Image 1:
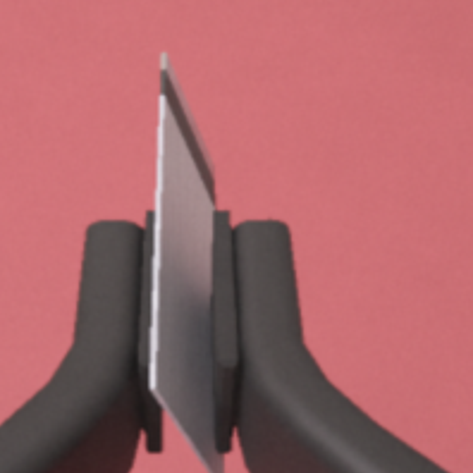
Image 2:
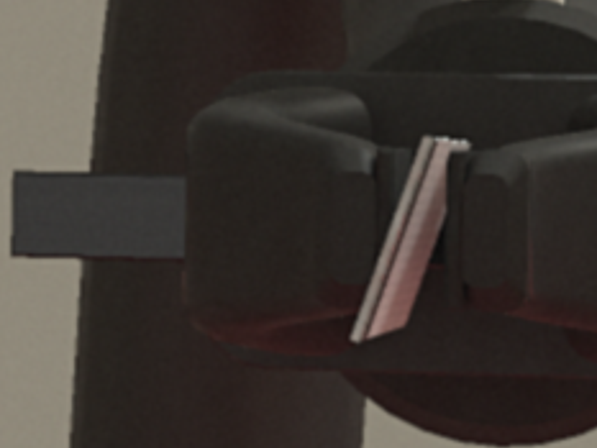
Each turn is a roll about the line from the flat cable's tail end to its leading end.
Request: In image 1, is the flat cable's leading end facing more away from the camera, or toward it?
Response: Away

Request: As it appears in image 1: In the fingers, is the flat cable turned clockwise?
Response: No

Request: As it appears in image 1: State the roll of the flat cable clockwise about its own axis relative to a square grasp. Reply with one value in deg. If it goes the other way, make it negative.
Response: -19

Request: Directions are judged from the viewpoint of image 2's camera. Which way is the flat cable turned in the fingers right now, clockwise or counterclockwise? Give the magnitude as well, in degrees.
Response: Clockwise, 19 degrees
